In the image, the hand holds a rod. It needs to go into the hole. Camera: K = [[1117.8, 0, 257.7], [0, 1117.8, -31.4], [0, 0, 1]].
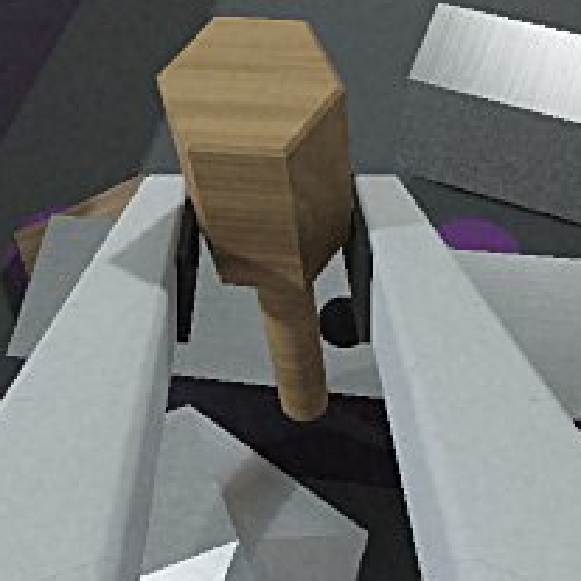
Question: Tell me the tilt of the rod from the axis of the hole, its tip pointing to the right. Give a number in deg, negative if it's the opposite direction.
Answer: -1.1
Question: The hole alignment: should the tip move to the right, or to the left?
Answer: Right
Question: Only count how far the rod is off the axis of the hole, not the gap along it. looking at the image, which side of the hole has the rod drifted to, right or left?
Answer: left
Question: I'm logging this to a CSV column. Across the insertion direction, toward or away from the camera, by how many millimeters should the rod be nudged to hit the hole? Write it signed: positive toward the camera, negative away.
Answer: -12
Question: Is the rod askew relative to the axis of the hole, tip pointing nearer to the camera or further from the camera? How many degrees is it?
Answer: 0.6 deg further
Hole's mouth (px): [344, 321]
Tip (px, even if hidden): [304, 399]
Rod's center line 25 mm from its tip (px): [290, 320]
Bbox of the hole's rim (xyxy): [317, 295, 372, 348]
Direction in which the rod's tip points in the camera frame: [0.10, 0.67, 0.74]
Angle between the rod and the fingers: 50.9 deg
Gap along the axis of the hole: 4 mm
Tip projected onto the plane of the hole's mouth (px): [306, 409]
